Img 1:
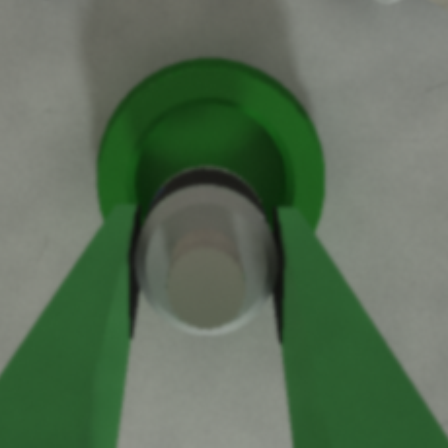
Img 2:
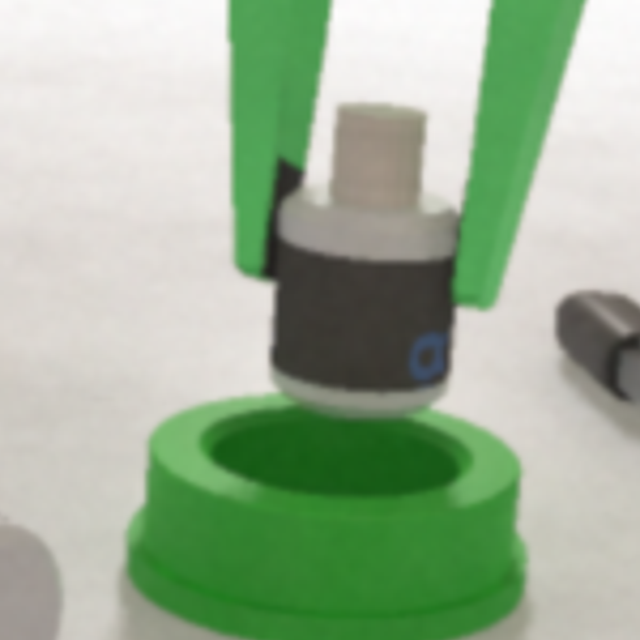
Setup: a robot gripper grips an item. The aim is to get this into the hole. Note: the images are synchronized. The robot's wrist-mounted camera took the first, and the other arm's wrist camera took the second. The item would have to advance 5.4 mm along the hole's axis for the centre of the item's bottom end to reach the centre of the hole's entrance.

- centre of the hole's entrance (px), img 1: (210, 182)
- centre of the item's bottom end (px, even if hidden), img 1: (206, 225)
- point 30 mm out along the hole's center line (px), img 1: (210, 214)
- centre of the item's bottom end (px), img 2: (357, 394)
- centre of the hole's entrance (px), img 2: (336, 448)
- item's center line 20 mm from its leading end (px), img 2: (369, 252)
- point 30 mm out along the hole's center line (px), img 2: (355, 229)
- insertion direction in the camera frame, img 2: [-0.09, 0.98, 0.20]
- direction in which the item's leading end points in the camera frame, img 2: [-0.09, 0.98, 0.19]
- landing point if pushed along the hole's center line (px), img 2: (354, 432)
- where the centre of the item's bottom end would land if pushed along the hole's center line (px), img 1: (206, 219)
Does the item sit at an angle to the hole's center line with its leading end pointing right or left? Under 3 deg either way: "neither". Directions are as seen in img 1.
neither
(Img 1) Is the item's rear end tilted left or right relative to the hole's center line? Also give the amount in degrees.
0 deg
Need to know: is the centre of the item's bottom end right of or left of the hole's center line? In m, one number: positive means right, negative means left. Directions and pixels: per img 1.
-0.0008
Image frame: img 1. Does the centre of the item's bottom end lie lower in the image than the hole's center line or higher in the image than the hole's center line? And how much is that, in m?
0.0077 m lower
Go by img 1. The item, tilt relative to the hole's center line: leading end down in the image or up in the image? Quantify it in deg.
0 deg
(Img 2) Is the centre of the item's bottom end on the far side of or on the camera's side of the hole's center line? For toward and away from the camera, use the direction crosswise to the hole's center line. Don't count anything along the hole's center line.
far side
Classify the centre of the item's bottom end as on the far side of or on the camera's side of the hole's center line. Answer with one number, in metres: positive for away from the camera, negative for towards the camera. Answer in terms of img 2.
0.0074
